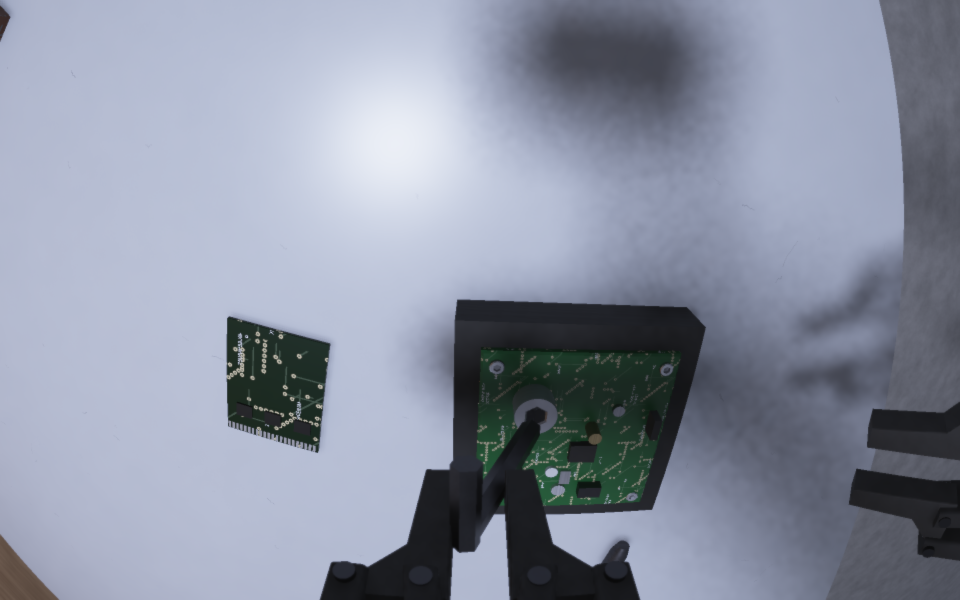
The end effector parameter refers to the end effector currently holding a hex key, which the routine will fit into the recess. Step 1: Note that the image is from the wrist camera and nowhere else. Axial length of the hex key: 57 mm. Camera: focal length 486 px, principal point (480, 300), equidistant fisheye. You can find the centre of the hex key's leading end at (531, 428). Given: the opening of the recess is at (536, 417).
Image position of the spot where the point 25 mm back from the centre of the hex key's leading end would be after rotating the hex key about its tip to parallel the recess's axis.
(539, 483)
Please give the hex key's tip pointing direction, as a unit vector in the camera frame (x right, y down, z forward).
[0.36, -0.21, 0.91]
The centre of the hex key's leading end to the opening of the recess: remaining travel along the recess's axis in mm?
11.1 mm
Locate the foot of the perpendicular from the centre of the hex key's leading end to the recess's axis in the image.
(539, 437)
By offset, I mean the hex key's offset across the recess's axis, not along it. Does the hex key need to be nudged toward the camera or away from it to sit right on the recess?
Away from it
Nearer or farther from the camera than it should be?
nearer
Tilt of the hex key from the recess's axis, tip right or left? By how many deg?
19° right
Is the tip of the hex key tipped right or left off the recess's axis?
right
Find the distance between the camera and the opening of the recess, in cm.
16.5 cm
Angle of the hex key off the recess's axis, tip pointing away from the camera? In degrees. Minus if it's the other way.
13
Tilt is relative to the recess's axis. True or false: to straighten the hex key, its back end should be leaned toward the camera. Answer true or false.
false
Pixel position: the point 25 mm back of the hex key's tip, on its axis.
(506, 469)
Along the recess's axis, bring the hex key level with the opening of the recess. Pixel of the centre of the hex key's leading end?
(528, 408)
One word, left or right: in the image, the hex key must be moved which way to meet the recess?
right
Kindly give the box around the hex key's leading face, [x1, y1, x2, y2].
[523, 420, 539, 436]
